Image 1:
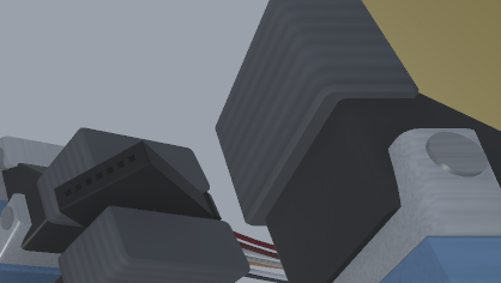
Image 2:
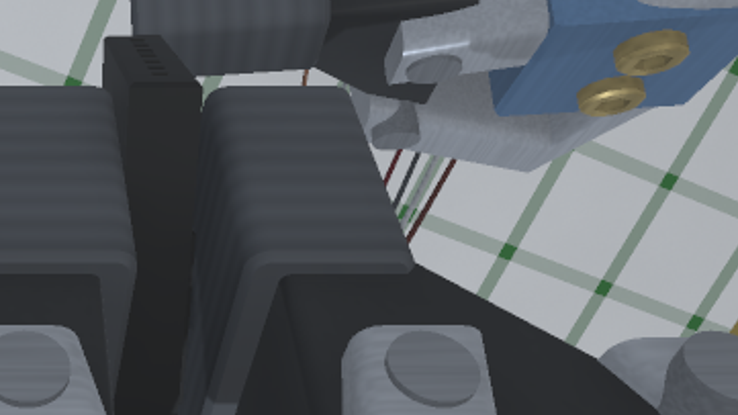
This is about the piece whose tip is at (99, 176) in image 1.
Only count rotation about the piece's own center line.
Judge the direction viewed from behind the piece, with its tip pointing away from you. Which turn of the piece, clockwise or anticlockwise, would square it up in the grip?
clockwise
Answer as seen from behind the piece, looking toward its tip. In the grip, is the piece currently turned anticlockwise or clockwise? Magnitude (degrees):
2° anticlockwise
